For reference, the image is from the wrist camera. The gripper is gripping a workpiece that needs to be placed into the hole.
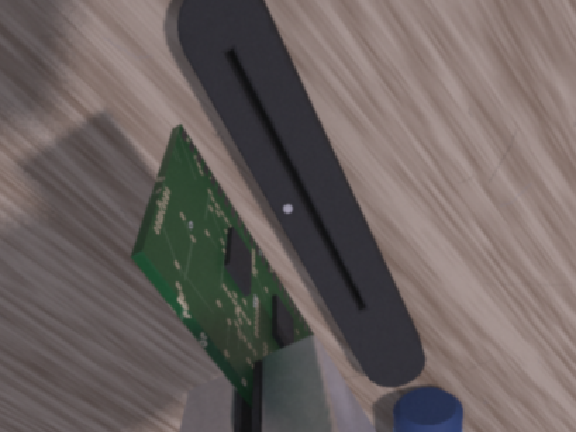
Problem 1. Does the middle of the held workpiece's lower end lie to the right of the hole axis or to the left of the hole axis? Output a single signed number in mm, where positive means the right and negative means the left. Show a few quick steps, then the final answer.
Leading end at (282, 290), hole at (305, 199)
Gap along the axis ≈ 36.7 mm
Pushed straight in, it lands at (280, 205)
Its miss has a component of 25.5 px to the left
Scale that way ≈ 4.37 px/mm
Offset = 25.5 / 4.37 = 5.8 mm
Answer: -5.8
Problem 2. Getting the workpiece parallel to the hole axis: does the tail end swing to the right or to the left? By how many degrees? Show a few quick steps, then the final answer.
Leading end at (282, 290)
10 mm back along its center line: (282, 320)
If it were straight, that would be at (282, 320)
The difference has a component of 0.0 px to the left
At about 5.71 px/mm, that's 0.0 / 5.71 = 0.0 mm
Its tail end leans asin(0.0 / 10) = 0° that way
Answer: 0°
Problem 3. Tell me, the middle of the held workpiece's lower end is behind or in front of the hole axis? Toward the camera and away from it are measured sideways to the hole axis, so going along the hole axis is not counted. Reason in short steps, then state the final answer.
Leading end at (282, 290), hole at (305, 199)
Gap along the axis ≈ 36.7 mm
Pushed straight in, it lands at (280, 205)
Its miss has a component of 4.0 px away from the viewer
Scale that way ≈ 4.19 px/mm
Offset = 4.0 / 4.19 = 1.0 mm
Answer: Behind
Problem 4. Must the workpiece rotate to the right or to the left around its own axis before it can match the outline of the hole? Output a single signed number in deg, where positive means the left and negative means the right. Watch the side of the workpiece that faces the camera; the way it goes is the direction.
-1
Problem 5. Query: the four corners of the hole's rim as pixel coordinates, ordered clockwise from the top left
(226, 58), (235, 53), (365, 306), (358, 309)
